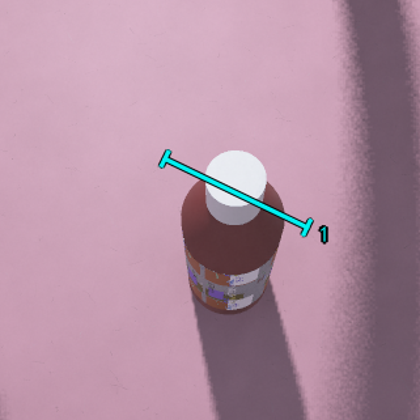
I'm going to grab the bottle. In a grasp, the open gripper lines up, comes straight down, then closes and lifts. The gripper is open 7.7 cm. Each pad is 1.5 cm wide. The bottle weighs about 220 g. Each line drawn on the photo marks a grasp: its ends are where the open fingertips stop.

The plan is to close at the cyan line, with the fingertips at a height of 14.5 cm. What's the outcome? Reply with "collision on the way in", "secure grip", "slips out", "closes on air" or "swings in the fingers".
secure grip
